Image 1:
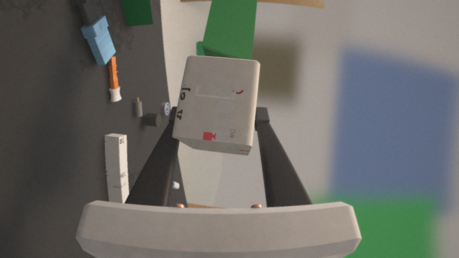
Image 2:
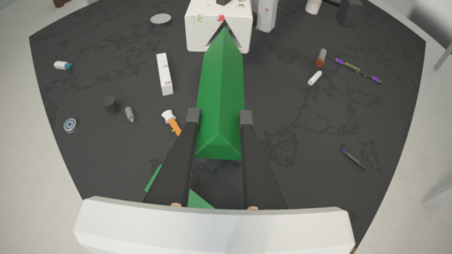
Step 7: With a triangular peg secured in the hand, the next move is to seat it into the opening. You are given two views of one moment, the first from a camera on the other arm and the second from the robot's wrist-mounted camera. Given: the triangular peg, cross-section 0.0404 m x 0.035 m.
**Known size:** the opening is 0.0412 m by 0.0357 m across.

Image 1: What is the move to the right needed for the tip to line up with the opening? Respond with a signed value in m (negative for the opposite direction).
0.000
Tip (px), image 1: (220, 61)
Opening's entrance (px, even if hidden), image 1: (218, 74)
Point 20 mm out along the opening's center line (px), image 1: (222, 51)
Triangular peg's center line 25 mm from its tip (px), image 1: (225, 34)
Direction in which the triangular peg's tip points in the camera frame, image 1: [-0.12, 0.97, -0.19]
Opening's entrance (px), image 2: (224, 38)
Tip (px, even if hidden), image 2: (223, 44)
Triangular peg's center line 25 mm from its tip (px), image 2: (222, 59)
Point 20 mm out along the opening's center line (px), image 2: (223, 49)
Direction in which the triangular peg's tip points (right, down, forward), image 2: [0.02, -0.82, 0.58]
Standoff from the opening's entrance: 0.011 m
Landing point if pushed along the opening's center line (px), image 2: (224, 39)
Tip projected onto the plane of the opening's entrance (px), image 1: (218, 74)
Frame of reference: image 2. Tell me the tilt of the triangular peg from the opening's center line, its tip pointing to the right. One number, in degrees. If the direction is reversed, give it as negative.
0
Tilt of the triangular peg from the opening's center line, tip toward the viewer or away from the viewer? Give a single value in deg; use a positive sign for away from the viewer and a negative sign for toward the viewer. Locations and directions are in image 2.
0
